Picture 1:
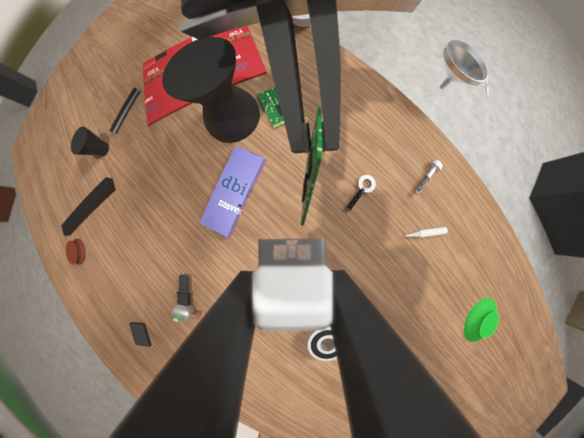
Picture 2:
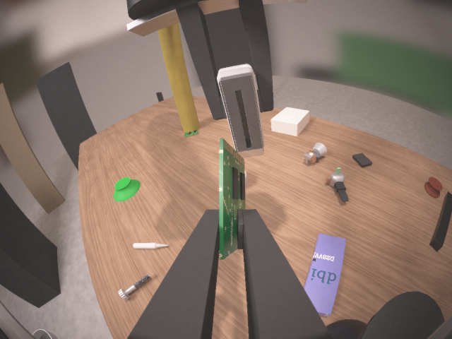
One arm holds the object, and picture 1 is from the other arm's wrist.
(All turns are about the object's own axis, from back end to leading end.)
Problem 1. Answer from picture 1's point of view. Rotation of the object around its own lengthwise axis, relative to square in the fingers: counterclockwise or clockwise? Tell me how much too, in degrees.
clockwise, 18°
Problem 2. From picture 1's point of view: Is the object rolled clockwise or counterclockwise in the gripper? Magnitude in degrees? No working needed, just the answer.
clockwise, 18°
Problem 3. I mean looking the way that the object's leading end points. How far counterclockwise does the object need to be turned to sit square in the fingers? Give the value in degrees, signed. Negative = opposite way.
-18
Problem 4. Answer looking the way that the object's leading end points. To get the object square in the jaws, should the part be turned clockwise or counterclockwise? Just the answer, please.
clockwise
